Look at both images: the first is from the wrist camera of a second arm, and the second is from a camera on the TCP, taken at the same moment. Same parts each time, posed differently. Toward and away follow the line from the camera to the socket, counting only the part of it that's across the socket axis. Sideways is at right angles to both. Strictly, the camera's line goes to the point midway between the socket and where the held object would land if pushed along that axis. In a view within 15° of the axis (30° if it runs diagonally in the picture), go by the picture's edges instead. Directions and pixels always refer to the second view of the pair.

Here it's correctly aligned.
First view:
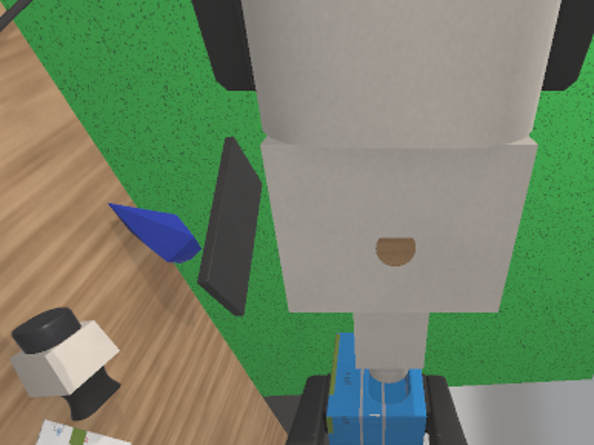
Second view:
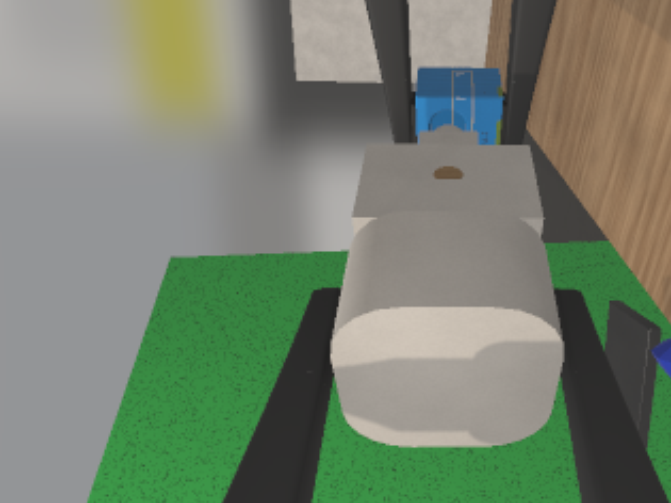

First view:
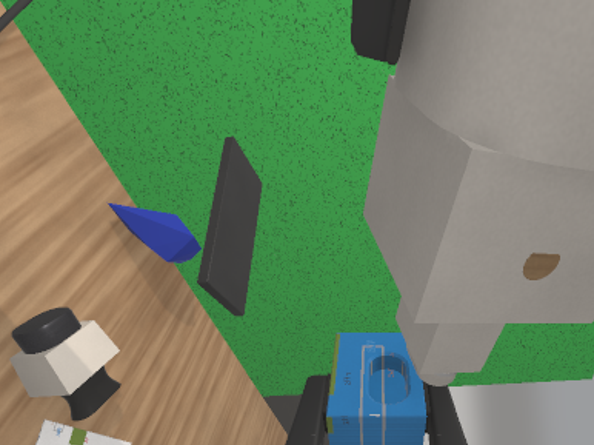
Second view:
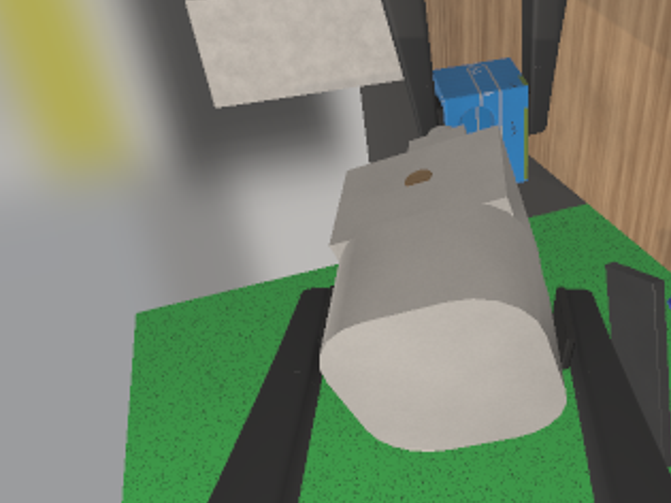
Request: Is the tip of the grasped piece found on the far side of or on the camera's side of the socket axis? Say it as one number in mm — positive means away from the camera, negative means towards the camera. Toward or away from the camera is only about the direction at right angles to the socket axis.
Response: -5
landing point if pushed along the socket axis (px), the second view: (444,140)

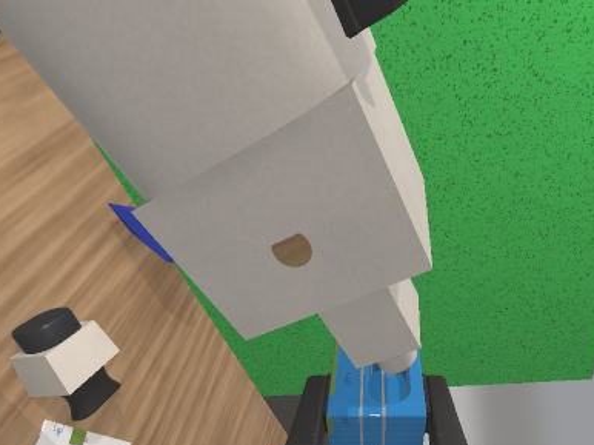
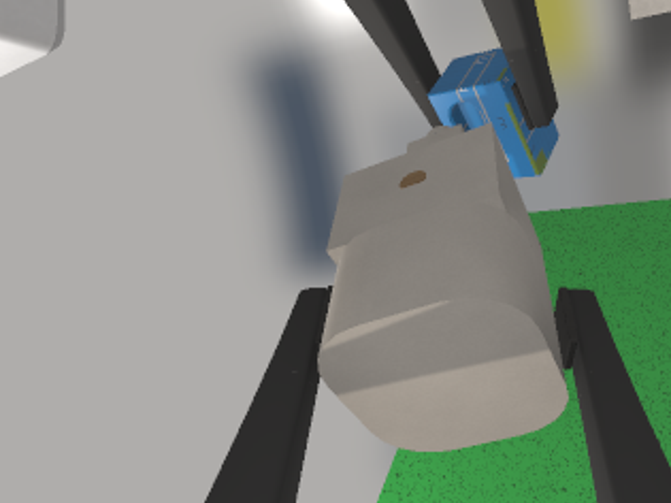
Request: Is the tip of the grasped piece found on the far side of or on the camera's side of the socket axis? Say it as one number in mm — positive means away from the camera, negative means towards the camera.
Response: +1
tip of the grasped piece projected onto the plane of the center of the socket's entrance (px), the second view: (463,127)

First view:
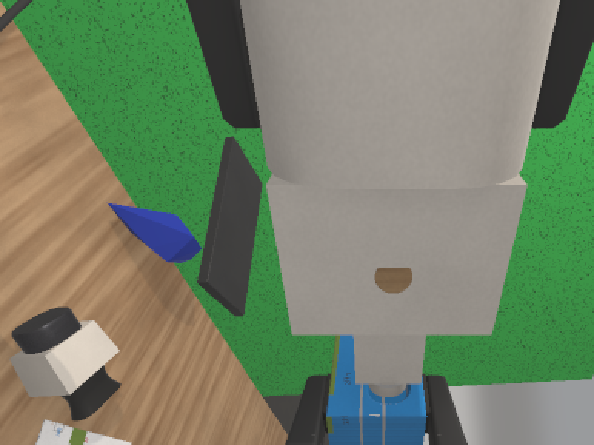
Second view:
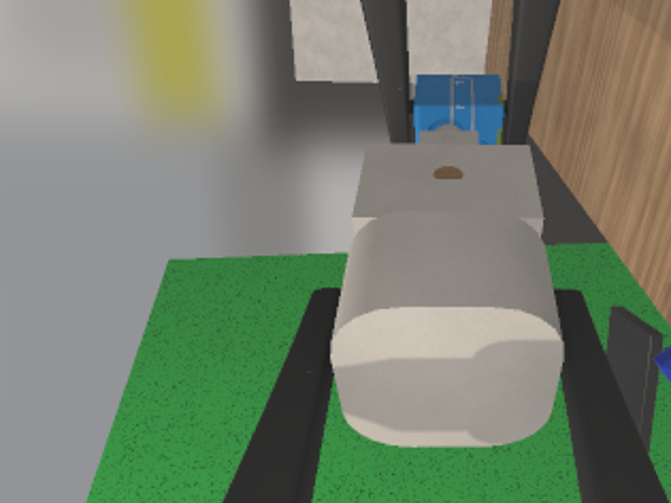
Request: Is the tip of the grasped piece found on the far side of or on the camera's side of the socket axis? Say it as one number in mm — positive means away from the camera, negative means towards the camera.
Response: 0
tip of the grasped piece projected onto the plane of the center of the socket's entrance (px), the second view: (448,149)
